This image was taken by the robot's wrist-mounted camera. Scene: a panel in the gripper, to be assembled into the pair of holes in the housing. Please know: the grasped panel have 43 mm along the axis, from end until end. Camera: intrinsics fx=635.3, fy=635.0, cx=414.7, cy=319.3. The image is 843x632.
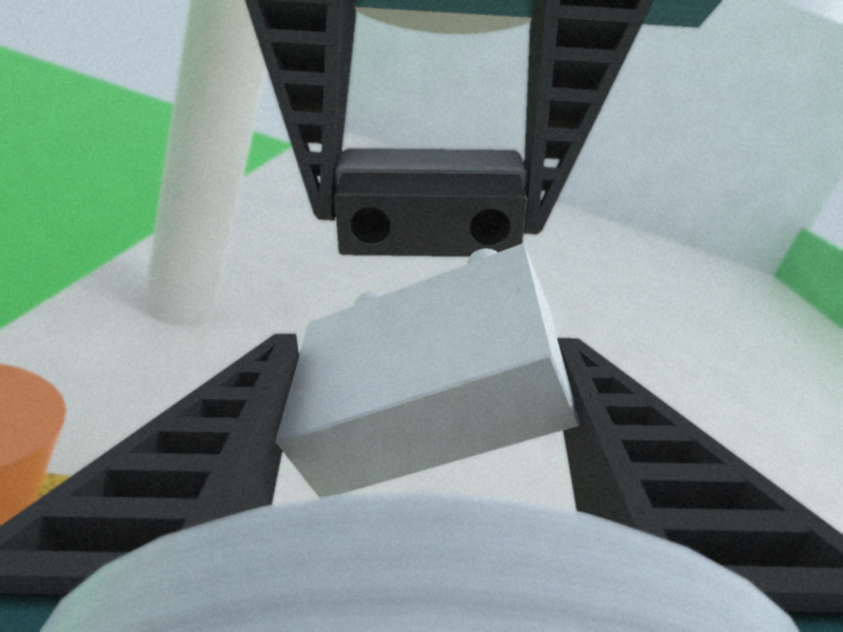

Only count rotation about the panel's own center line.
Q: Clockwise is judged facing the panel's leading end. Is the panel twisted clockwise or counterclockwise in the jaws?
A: clockwise

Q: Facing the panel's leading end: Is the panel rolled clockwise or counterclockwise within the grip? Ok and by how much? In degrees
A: clockwise, 24 deg
